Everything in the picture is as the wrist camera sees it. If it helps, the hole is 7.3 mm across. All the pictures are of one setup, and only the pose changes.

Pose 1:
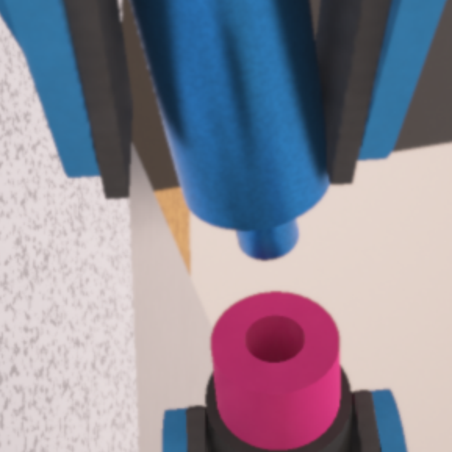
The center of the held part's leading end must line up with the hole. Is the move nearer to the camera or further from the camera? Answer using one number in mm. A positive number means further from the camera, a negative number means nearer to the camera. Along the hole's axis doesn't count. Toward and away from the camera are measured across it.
-1
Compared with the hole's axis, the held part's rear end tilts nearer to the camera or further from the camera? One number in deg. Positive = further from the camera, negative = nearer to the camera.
-3
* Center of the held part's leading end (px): [268, 239]

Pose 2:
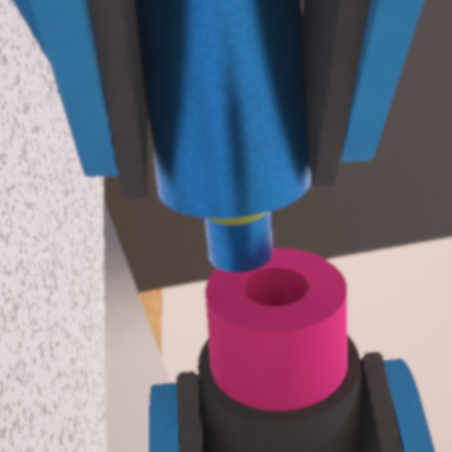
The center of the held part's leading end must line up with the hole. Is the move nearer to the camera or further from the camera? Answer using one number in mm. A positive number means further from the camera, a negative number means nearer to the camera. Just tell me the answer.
0
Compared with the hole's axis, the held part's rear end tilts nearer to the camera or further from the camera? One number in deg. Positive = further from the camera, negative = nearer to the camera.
1
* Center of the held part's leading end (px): [241, 255]

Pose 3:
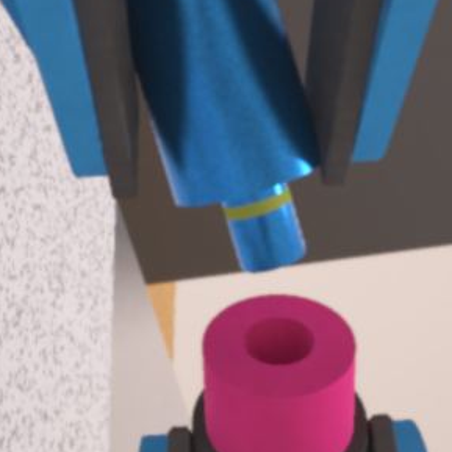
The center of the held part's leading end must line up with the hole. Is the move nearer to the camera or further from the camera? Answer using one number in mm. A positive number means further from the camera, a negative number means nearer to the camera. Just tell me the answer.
-3
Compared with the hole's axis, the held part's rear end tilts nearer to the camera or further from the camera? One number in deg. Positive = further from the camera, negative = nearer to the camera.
16
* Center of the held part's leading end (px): [274, 260]

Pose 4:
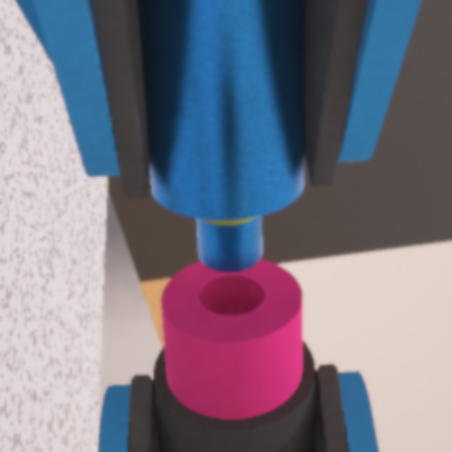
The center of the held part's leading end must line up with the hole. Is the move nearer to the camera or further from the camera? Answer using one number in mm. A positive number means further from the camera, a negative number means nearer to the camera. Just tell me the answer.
0
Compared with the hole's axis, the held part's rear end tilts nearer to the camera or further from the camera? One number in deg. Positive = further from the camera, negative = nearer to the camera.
0
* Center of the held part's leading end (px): [230, 255]

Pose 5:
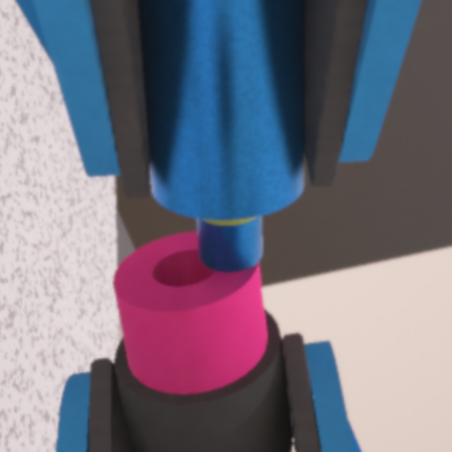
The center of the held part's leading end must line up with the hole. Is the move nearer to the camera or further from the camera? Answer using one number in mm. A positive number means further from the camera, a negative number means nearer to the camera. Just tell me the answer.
0
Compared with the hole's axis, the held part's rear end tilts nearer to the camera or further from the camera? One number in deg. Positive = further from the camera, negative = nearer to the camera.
-2
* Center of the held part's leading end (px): [230, 255]

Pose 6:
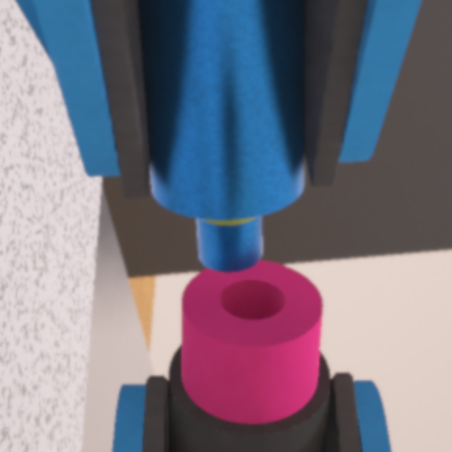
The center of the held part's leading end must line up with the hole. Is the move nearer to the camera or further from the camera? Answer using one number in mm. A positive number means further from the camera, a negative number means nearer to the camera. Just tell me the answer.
0
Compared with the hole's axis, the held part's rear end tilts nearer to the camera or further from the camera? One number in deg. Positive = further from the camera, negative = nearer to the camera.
0
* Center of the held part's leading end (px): [230, 255]
